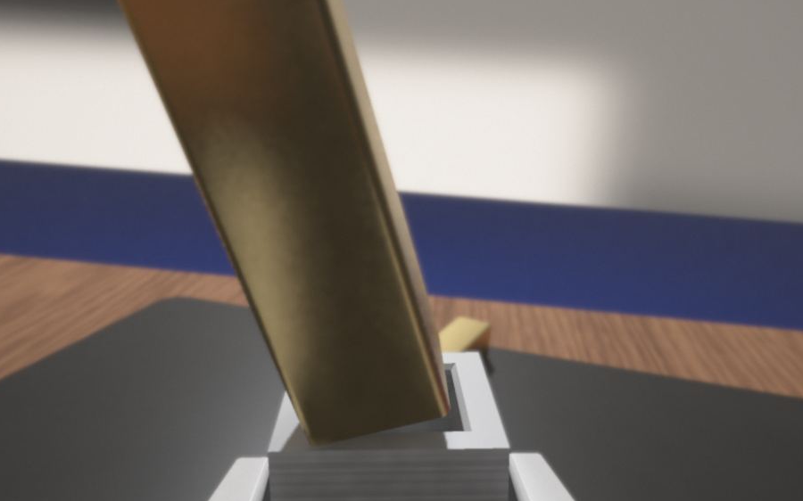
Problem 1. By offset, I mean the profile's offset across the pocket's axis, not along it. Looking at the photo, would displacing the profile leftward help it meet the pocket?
No
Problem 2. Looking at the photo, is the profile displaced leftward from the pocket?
Yes
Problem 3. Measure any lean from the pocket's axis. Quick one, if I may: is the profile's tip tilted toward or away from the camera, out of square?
Away
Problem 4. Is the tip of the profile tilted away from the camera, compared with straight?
Yes
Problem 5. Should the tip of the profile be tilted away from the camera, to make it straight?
No
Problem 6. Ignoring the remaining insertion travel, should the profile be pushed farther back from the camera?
Yes.
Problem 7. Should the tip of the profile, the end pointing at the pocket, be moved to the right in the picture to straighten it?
No
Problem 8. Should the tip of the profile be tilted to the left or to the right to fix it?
The tip should be tilted to the left.
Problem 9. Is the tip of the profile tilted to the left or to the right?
The tip is tilted to the right.
